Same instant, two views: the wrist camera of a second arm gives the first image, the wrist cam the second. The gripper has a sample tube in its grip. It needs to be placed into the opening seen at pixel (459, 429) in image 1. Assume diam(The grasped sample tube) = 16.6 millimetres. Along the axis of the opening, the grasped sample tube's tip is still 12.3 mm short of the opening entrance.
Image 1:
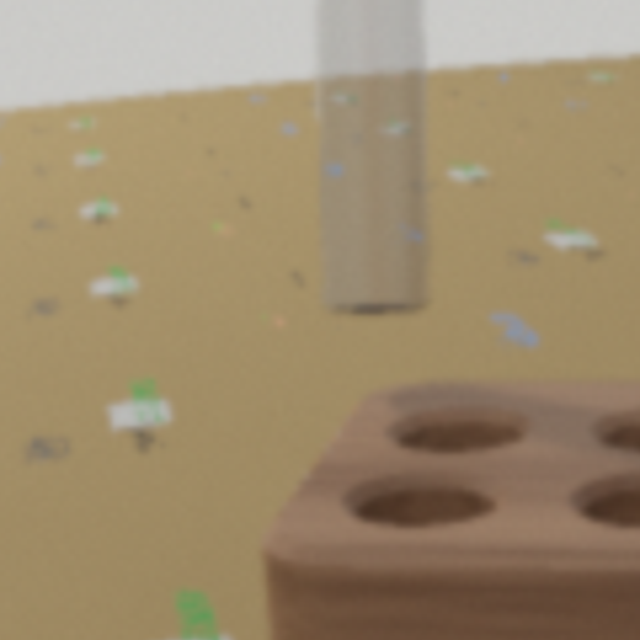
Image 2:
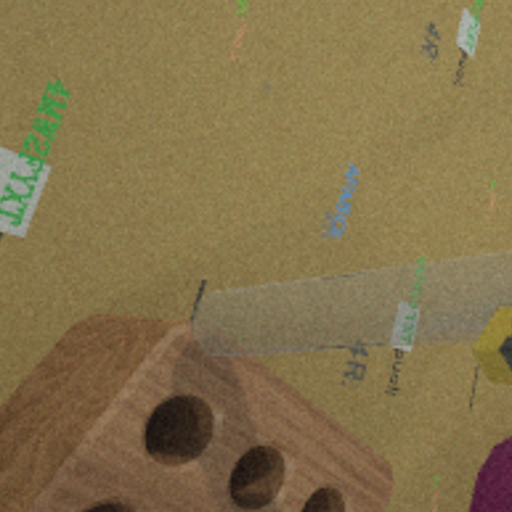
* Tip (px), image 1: (375, 309)
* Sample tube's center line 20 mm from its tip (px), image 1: (373, 180)
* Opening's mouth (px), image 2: (184, 431)
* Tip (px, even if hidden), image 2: (218, 323)
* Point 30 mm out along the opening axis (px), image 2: (253, 448)
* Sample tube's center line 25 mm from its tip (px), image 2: (289, 316)
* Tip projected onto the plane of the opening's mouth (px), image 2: (192, 321)
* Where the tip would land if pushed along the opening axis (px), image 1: (380, 384)

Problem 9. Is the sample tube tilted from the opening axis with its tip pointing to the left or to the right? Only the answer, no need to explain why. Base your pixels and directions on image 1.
Left

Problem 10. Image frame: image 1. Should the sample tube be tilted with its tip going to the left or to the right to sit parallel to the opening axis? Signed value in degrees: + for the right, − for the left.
3

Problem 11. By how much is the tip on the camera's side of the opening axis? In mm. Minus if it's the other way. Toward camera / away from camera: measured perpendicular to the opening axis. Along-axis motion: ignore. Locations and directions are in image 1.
-25.9

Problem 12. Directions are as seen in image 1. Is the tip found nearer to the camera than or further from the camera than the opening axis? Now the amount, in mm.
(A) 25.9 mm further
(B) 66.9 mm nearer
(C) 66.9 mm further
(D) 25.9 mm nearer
A

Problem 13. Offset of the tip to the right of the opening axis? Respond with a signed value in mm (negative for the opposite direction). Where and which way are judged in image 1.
-11.4

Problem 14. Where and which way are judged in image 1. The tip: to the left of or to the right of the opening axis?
Left

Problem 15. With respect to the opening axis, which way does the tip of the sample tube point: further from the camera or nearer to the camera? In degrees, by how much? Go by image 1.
8° nearer

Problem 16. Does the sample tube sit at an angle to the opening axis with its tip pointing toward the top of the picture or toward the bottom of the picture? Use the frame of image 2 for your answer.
Down

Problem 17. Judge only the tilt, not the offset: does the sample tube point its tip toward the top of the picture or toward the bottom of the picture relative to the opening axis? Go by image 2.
Down

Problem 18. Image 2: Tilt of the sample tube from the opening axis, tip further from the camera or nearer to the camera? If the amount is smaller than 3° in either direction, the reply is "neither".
Nearer

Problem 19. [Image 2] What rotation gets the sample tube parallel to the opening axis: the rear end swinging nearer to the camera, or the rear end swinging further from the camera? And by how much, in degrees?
4° nearer

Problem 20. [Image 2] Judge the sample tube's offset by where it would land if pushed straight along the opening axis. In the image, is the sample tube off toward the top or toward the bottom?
Top
